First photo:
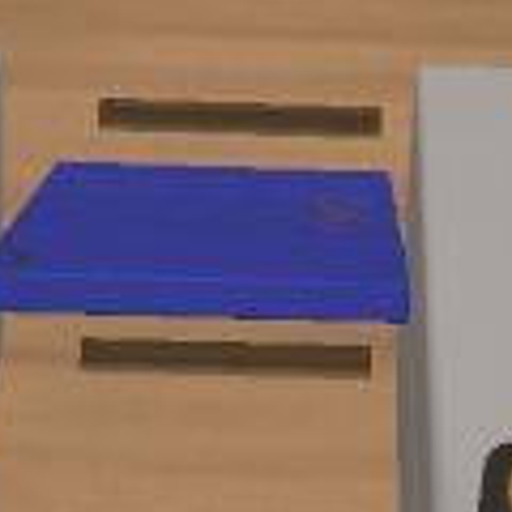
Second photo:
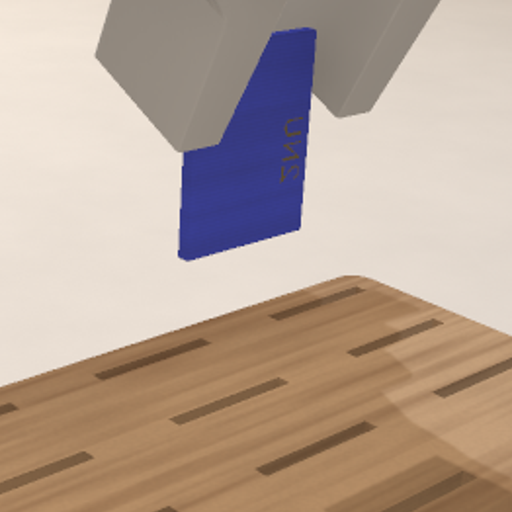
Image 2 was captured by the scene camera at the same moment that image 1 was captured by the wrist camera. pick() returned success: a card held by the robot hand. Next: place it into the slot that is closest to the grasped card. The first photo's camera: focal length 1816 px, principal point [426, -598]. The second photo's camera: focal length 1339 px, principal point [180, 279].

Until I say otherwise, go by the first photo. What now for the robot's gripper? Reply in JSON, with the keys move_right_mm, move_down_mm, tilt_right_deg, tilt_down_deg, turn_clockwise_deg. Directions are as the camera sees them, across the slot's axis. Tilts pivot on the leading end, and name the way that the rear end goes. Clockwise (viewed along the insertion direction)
{"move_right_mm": 0.0, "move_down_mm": 0.0, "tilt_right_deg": 0, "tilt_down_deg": 0, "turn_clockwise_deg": 0}
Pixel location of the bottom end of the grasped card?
[223, 181]
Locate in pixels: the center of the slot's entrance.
[240, 118]
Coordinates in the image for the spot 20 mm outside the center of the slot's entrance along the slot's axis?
[228, 162]
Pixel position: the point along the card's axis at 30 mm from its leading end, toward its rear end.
[195, 288]
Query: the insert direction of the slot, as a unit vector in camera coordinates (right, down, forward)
[-0.06, 0.22, 0.97]
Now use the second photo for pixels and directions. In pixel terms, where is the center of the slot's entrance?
[231, 400]
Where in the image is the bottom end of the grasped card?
[241, 243]
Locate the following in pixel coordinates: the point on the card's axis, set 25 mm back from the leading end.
[251, 84]
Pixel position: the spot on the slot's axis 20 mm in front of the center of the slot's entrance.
[238, 285]
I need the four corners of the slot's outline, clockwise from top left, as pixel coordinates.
[168, 418], [278, 377], [290, 382], [179, 425]
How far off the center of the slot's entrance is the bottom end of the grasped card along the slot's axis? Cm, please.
2.7 cm
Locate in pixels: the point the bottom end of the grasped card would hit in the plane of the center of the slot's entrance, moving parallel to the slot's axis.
[230, 400]
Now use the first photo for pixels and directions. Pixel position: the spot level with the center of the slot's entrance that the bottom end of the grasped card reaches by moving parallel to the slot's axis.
[240, 118]
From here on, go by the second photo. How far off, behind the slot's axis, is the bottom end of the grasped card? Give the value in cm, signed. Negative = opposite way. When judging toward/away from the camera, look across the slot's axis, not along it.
0.0
